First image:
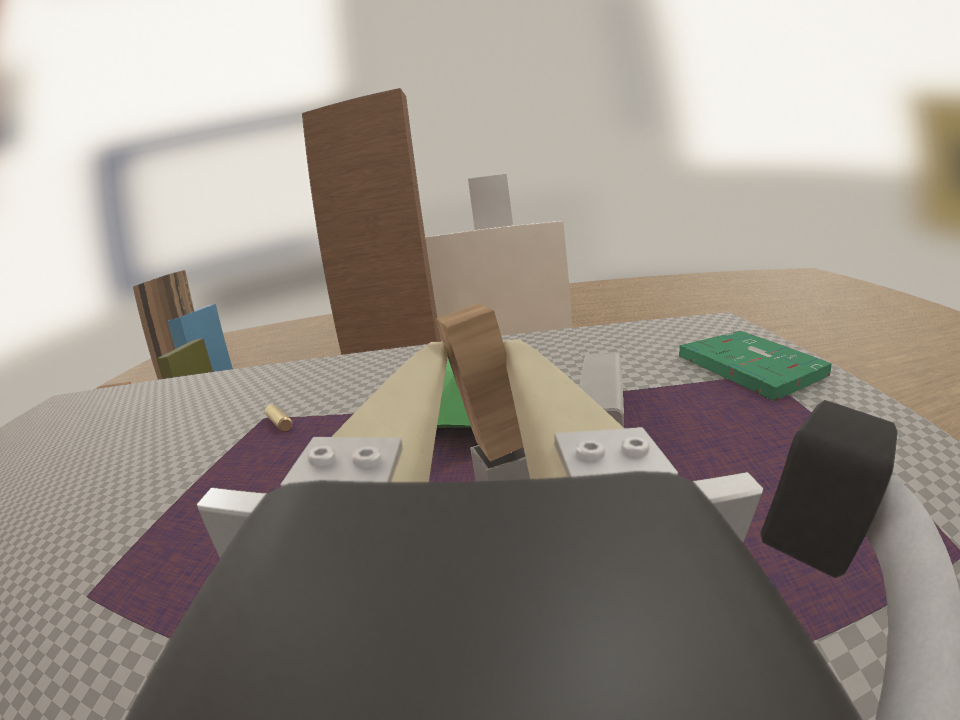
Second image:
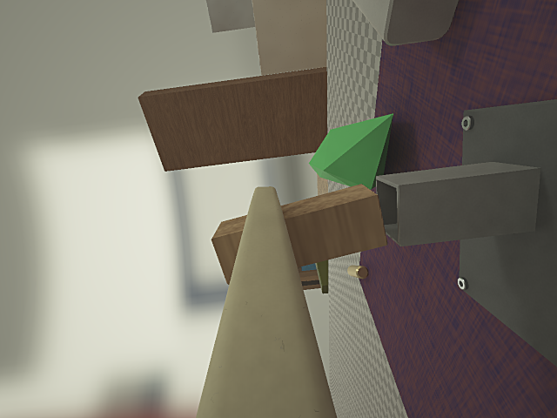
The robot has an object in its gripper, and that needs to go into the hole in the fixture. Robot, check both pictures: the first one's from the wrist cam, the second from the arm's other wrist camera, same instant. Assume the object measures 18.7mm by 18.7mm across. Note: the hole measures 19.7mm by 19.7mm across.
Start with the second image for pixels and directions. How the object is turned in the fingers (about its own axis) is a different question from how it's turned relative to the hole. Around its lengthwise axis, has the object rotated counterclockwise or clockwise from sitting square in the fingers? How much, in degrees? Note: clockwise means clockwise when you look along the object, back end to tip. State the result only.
17 degrees counterclockwise
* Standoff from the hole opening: 5.5 mm
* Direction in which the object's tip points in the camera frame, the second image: [0.96, -0.26, -0.09]
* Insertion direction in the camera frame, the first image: [0.13, 0.94, 0.32]
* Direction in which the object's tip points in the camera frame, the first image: [0.28, 0.90, 0.34]
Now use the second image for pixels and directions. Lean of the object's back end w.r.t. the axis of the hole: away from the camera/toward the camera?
Away
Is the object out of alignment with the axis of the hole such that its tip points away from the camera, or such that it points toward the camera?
Toward
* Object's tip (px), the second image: (374, 212)
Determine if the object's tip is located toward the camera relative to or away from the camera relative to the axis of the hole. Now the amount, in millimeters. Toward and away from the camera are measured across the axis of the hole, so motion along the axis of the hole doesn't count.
3.0 mm toward
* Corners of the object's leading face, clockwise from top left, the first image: (477, 442), (513, 427), (529, 444), (491, 461)
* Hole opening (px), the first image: (501, 451)
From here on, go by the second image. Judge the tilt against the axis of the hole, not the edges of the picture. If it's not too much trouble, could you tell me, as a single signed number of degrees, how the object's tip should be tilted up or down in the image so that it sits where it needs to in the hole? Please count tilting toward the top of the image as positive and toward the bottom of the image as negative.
-8°
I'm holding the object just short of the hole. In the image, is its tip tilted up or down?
Up
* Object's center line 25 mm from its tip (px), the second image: (309, 229)
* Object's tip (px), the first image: (503, 443)
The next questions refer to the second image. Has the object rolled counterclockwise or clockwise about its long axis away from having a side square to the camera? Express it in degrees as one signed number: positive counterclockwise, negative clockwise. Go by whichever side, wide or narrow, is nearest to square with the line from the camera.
-21
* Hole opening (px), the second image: (386, 208)
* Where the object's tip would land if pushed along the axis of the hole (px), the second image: (389, 210)
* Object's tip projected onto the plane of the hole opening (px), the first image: (504, 454)
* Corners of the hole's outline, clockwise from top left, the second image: (376, 179), (396, 188), (397, 242), (378, 225)
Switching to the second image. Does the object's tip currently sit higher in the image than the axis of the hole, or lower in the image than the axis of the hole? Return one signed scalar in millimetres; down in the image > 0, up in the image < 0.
+0.8
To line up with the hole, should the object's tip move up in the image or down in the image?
Up
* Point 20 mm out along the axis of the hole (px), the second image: (334, 215)
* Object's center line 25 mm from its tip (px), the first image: (487, 393)
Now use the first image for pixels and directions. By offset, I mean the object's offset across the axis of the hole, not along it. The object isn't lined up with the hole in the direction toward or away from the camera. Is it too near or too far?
Too near
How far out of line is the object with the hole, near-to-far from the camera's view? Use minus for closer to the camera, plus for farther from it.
-2.9 mm
